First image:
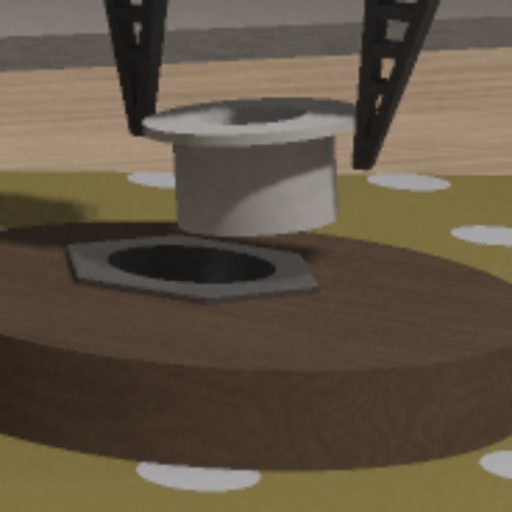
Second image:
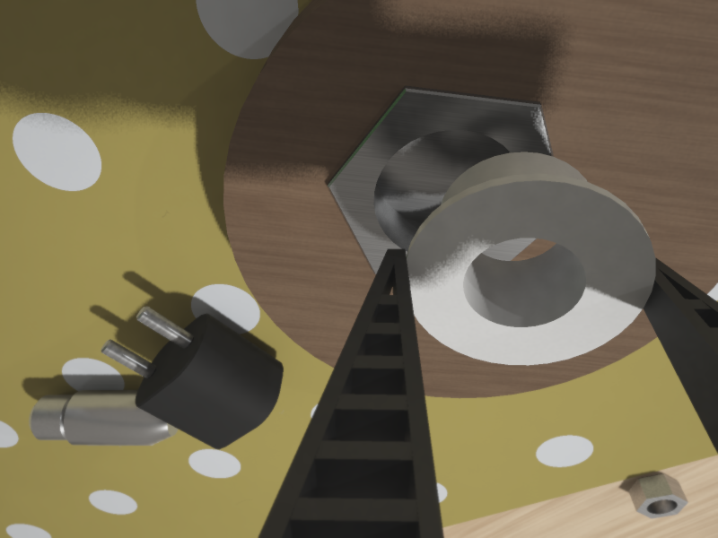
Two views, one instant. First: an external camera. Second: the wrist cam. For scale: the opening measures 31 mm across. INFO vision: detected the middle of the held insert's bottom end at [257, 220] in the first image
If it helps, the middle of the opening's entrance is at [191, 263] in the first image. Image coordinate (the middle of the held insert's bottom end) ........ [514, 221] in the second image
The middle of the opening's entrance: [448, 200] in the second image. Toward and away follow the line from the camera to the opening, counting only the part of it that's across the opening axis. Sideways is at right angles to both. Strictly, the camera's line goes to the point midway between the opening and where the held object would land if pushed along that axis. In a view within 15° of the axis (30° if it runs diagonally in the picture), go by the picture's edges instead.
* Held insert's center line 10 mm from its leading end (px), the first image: [254, 164]
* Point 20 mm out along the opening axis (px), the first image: [198, 154]
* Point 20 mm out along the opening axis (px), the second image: [459, 258]
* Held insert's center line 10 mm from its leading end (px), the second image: [518, 253]
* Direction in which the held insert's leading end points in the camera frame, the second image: [0.15, -0.63, 0.76]
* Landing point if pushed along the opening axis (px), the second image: [505, 196]
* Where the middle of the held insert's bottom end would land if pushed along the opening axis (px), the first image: [254, 270]
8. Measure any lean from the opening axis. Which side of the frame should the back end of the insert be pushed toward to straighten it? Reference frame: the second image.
Right
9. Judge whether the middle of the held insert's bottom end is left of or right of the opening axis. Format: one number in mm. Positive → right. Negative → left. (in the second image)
11.3
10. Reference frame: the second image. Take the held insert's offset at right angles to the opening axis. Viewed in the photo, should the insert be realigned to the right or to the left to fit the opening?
Left
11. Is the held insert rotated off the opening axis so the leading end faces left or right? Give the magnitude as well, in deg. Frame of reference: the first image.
7° right
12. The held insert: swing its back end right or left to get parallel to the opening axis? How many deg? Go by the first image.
7° right
